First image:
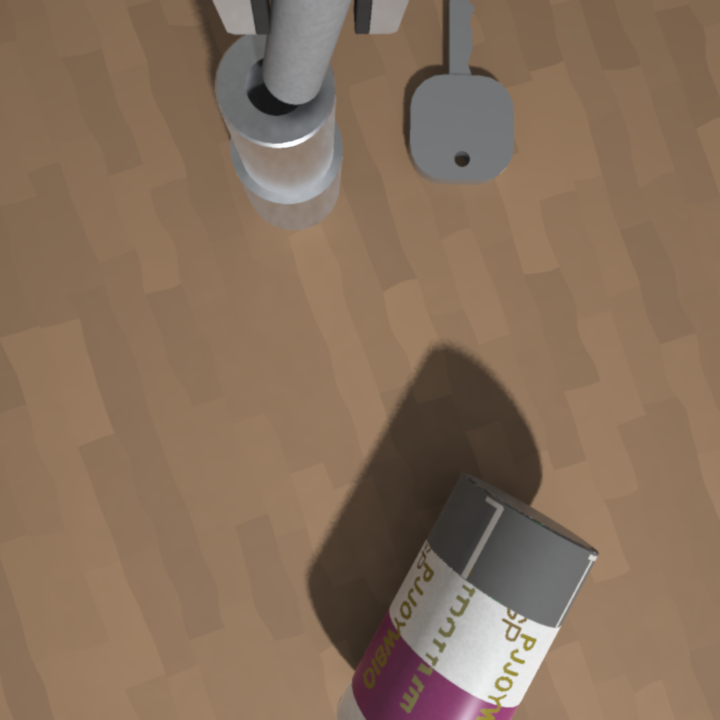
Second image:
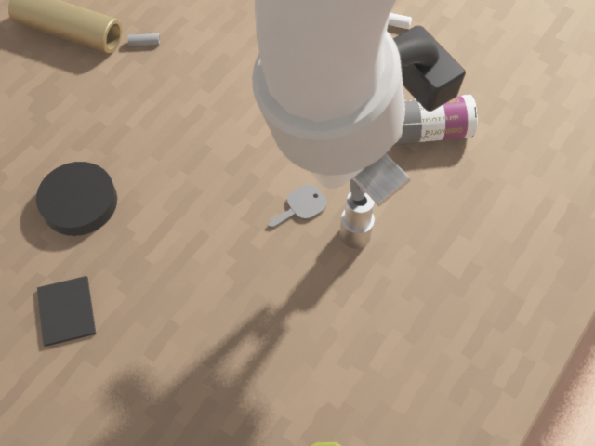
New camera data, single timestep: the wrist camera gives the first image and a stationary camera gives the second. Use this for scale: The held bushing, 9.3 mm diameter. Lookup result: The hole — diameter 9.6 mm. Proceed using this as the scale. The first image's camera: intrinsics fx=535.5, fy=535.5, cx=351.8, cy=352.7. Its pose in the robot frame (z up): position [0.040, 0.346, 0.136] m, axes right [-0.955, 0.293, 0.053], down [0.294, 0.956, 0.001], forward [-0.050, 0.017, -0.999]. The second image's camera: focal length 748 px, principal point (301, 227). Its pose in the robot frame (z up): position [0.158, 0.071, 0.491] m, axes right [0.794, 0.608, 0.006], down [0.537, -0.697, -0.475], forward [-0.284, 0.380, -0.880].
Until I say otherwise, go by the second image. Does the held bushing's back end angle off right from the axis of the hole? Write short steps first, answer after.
Tip at (357, 195)
10 mm back along its center line: (357, 186)
If it were straight, that would be at (359, 187)
The difference has a component of 2.1 px left
At about 1.49 px/mm, that's 2.1 / 1.49 = 1.4 mm
Its back end leans asin(1.4 / 10) = 8° that way, so its tip points right
=> No
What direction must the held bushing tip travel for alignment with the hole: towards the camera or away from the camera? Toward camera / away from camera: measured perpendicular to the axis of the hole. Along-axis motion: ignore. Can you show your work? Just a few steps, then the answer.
The second image: tip at (357, 195), hole at (360, 200)
The first image: tip at (292, 74), hole at (275, 85)
Let g be the gap along the axis, d the offset away from the second image's camera, and s the offset to the right in the second image
s ≈ -2.3 mm
In the second image it looks 3.1 mm out along the axis: 0.51 g + 0.86 d = 3.1
In the first image it looks 1.2 mm out along the axis: 0.45 g - 0.73 d - 0.51 s = 1.2
Solving: g = 3.0 mm, d = 1.8 mm
=> Towards
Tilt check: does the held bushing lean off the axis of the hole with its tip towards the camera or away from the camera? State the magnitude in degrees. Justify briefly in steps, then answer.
Tip at (357, 195)
10 mm back along its center line: (357, 186)
If it were straight, that would be at (359, 187)
The difference has a component of 1.5 px away from the camera
At about 1.27 px/mm, that's 1.5 / 1.27 = 1.2 mm
Its back end leans asin(1.2 / 10) = 7° that way, so its tip points towards the camera
=> Towards, 7°
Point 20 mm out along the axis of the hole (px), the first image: (261, 4)
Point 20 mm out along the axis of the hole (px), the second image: (362, 185)
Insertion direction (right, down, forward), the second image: [-0.01, 0.47, 0.88]
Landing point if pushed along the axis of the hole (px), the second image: (357, 197)
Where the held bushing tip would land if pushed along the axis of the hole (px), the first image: (293, 84)
